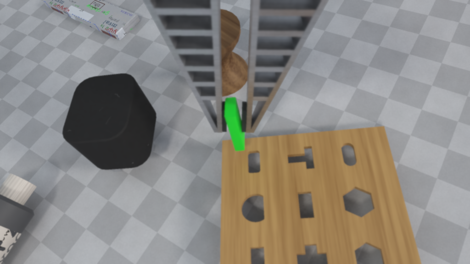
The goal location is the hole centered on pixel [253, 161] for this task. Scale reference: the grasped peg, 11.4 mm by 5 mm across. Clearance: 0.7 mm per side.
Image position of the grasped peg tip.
[239, 141]
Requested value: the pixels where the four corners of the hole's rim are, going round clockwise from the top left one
[247, 151], [259, 150], [260, 172], [248, 173]
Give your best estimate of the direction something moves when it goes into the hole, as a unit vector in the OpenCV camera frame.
[0.17, 0.51, 0.84]
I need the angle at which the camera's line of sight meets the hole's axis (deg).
27°
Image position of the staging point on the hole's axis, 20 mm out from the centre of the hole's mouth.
[248, 143]
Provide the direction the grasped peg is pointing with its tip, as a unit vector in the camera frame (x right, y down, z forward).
[0.16, 0.56, 0.81]
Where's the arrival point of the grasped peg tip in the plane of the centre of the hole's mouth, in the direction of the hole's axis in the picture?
[242, 149]
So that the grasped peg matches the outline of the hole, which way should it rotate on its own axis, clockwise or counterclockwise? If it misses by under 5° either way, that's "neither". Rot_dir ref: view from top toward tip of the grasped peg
neither
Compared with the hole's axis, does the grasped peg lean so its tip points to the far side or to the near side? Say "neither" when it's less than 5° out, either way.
neither
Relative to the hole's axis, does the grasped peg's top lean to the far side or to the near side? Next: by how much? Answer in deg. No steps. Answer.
far side, 3°
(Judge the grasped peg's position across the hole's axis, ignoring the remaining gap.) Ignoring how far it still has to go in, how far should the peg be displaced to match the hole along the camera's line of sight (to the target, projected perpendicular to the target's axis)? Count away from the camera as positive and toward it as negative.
-9.1 mm
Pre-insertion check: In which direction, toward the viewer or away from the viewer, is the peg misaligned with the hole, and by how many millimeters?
Away from the viewer, 9.1 mm
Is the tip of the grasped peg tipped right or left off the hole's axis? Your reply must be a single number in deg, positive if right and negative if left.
-1
